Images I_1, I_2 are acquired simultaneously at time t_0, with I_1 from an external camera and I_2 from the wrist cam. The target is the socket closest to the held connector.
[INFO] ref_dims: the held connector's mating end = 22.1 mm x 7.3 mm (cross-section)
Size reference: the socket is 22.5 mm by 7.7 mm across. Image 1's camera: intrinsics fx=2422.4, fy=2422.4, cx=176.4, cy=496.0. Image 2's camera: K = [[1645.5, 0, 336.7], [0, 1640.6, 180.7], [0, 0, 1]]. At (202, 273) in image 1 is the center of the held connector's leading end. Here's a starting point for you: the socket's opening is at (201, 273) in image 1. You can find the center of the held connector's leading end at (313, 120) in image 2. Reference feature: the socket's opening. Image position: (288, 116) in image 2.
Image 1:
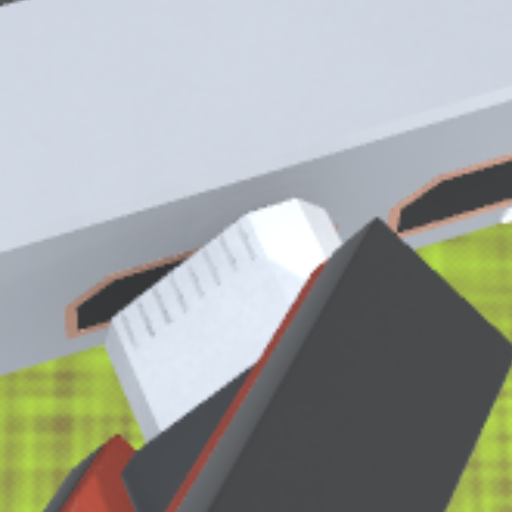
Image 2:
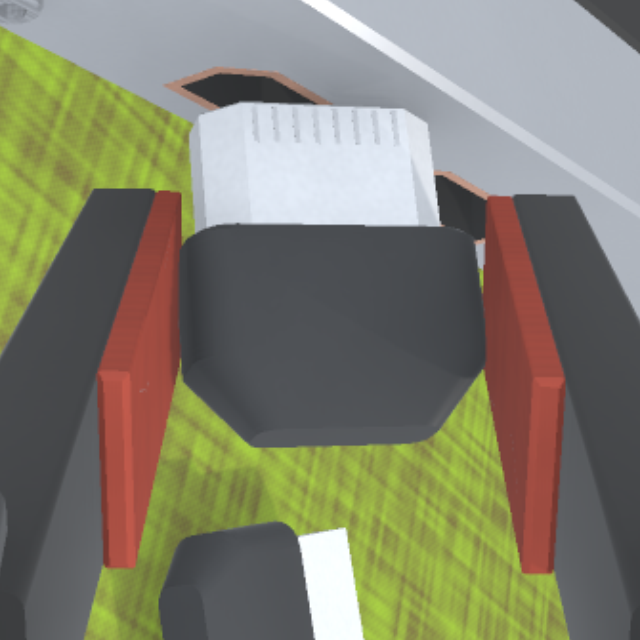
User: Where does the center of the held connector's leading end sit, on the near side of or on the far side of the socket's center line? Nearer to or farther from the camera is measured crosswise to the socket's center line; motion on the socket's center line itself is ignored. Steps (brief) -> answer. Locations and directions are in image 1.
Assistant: Image 1: leading end at (202, 273), socket at (201, 273)
Image 2: leading end at (313, 120), socket at (288, 116)
Let g be the gap along the axis, d the offset away from image 1's camera, and s the offset to the right in image 1
s ≈ 0.0 mm
In image 1 it looks 0.0 mm out along the axis: 0.91 g + 0.42 d = 0.0
In image 2 it looks 2.3 mm across the axis (right is positive): -0.68 d + 0.73 s = 2.3
Solving: g = 1.6 mm, d = -3.4 mm
Final answer: Near side
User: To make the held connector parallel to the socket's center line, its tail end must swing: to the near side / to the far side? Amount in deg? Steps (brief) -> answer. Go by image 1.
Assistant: Leading end at (202, 273)
10 mm back along its center line: (247, 371)
If it were straight, that would be at (241, 376)
The difference has a component of 2.3 px to the near side
At about 4.57 px/mm, that's 2.3 / 4.57 = 0.5 mm
Its tail end leans asin(0.5 / 10) = 3° that way, so its leading end points to the far side
Final answer: Far side, 3°
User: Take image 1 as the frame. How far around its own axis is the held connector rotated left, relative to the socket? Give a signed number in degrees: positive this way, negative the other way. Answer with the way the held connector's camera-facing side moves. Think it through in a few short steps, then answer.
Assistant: Across its leading end, its midline runs from (108, 345) to (300, 197)
Matched to the socket, that would run from (79, 316) to (323, 231)
So it's rolled about 38° left
Final answer: 38
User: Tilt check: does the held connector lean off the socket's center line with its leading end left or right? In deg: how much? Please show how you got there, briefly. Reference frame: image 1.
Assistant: Leading end at (202, 273)
10 mm back along its center line: (247, 371)
If it were straight, that would be at (241, 376)
The difference has a component of 6.9 px right
At about 12.13 px/mm, that's 6.9 / 12.13 = 0.6 mm
Its tail end leans asin(0.6 / 10) = 3° that way, so its leading end points left
Final answer: Left, 3°
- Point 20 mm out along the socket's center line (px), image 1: (280, 479)
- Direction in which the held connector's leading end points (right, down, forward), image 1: [-0.37, -0.84, 0.39]
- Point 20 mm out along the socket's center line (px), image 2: (290, 317)
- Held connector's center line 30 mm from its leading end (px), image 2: (344, 436)
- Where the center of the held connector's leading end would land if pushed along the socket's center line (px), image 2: (312, 105)
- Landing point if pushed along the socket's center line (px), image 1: (196, 257)
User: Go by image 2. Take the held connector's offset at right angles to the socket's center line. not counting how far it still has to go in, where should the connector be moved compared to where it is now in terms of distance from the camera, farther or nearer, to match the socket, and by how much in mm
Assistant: farther, 2.4 mm
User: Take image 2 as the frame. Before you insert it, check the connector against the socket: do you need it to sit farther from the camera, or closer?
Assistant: Farther
